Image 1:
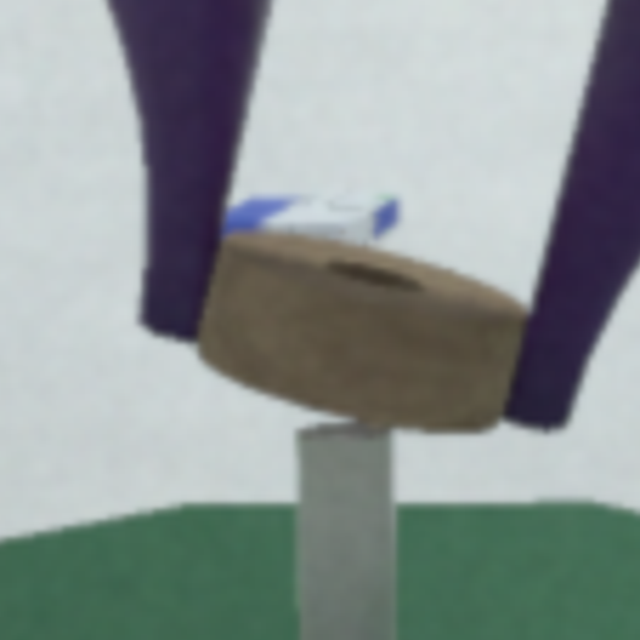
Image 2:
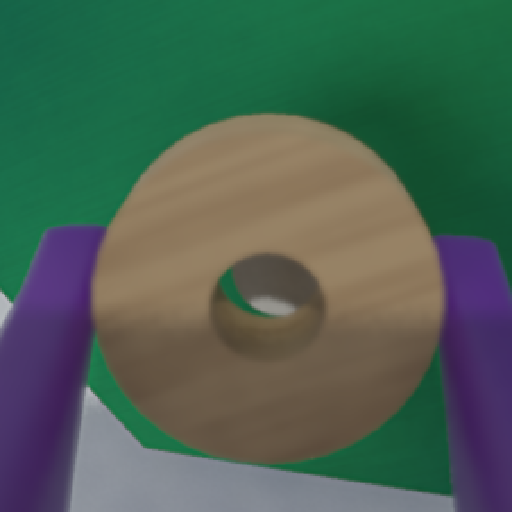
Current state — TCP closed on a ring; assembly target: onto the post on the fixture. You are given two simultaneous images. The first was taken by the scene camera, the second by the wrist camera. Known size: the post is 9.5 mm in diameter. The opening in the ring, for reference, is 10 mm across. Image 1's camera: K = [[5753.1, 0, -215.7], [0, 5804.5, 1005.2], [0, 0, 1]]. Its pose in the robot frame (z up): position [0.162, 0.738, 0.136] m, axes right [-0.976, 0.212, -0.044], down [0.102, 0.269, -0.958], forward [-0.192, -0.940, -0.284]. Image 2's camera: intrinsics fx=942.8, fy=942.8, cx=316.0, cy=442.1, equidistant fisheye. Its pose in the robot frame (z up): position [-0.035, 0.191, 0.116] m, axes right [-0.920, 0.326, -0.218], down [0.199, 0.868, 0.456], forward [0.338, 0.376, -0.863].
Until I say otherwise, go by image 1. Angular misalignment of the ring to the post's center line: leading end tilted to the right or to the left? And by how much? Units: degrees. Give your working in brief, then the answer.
Leading end at (346, 388)
10 mm back along its center line: (371, 288)
If it were straight, that would be at (345, 285)
The difference has a component of 26.5 px to the right
At about 10.41 px/mm, that's 26.5 / 10.41 = 2.5 mm
Its tail end leans asin(2.5 / 10) = 14° that way, so its leading end points to the left
Answer: 14 degrees left
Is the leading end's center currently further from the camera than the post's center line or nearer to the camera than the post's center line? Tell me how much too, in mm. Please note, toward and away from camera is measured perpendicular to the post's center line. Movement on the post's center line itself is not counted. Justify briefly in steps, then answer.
Image 1: leading end at (346, 388), post at (344, 431)
Image 2: leading end at (268, 269), post at (277, 270)
Let g be the gap along the axis, d the offset away from image 1's camera, and s the offset to the right in image 1
s ≈ 0.3 mm
In image 1 it looks 4.1 mm out along the axis: 0.98 g + 0.19 d = 4.1
In image 2 it looks 0.4 mm out along the axis: 0.39 g - 0.69 d - 0.61 s = 0.4
Solving: g = 3.9 mm, d = 1.4 mm
Answer: 1.4 mm further
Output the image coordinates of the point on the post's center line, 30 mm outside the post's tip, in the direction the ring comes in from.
(339, 119)
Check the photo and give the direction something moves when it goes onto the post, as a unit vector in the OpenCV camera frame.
[0.04, 0.96, 0.28]
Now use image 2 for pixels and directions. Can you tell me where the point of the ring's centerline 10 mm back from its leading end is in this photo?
(267, 303)
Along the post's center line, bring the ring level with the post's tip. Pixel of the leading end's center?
(279, 257)
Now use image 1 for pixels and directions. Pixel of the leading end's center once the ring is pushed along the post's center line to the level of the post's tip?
(347, 428)
